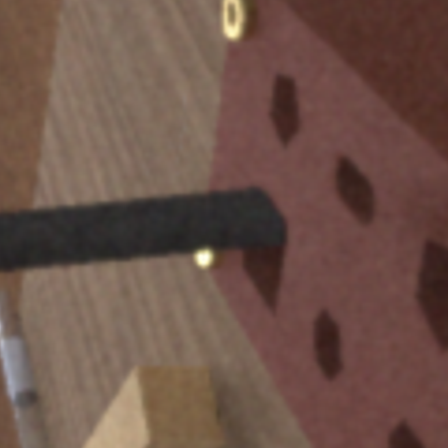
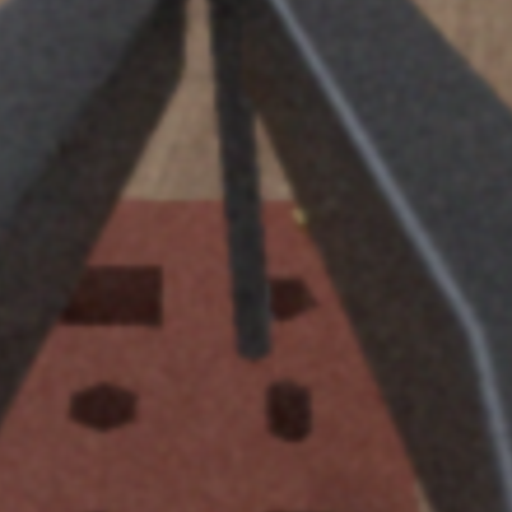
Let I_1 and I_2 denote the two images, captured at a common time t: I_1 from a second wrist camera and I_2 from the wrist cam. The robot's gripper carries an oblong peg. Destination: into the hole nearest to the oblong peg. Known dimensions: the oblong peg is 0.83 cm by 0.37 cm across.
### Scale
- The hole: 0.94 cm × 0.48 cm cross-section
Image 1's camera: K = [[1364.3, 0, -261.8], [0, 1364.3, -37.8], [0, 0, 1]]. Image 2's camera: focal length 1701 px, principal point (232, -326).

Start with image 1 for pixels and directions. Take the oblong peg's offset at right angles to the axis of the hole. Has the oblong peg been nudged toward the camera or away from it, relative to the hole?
Away from it

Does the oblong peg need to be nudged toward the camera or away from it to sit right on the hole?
Toward it

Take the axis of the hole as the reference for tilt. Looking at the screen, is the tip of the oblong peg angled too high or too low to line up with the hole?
Too high

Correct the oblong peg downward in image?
No

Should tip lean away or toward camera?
away

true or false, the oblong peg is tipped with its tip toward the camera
true
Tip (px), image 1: (275, 214)
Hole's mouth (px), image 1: (353, 189)
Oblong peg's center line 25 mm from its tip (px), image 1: (36, 238)
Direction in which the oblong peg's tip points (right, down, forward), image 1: [0.99, -0.11, -0.04]
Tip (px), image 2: (254, 339)
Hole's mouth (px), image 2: (289, 409)
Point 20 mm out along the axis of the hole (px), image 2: (297, 235)
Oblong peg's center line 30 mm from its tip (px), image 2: (232, 72)
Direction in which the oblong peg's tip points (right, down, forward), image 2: [0.08, 0.97, 0.25]
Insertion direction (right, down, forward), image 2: [-0.03, 0.97, 0.25]
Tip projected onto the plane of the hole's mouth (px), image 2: (251, 399)
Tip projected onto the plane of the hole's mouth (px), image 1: (342, 214)
